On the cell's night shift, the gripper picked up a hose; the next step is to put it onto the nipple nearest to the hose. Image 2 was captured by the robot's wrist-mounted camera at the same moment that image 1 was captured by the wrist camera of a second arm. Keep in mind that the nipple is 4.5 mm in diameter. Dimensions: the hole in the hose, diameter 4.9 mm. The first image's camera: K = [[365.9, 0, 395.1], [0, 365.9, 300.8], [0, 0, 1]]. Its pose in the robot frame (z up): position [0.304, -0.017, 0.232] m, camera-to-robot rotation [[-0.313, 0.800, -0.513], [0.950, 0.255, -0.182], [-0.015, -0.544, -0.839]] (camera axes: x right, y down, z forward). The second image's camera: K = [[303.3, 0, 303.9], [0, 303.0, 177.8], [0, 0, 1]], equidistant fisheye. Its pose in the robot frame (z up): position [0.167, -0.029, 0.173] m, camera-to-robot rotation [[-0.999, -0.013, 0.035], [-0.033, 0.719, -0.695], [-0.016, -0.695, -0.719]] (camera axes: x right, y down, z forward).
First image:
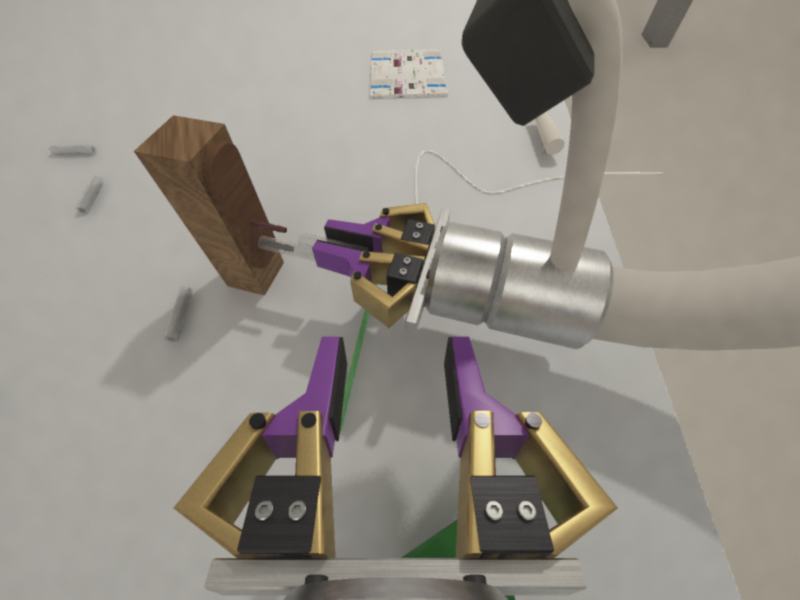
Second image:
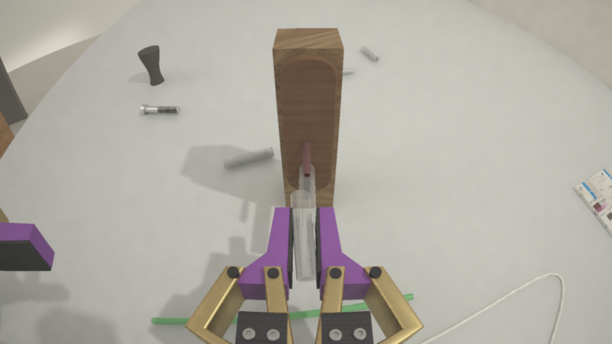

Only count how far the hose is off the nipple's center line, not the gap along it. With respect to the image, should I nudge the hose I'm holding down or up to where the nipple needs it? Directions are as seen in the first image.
up

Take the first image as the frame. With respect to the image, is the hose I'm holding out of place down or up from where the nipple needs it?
down

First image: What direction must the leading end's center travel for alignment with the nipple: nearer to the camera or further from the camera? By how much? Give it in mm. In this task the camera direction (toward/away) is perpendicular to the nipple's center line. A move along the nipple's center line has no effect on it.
0.8 mm further

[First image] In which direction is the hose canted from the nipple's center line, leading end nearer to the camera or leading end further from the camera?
Nearer

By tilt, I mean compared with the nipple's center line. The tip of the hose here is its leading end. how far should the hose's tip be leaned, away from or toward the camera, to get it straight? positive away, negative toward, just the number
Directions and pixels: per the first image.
+8°
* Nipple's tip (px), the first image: (285, 230)
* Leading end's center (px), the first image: (300, 239)
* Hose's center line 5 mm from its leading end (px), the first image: (308, 241)
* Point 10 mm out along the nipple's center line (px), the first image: (300, 233)
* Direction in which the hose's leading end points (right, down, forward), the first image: [-0.97, -0.22, 0.03]
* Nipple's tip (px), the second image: (306, 175)
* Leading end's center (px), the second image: (299, 194)
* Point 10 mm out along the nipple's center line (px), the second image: (307, 189)
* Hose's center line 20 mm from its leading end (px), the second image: (303, 231)
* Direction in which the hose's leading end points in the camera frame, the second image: [-0.08, -0.79, 0.61]
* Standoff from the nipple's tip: 11.6 mm
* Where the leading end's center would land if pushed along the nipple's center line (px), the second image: (300, 177)
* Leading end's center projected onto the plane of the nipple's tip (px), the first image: (284, 236)

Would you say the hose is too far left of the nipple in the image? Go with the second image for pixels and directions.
Yes

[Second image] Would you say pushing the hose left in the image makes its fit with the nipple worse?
Yes
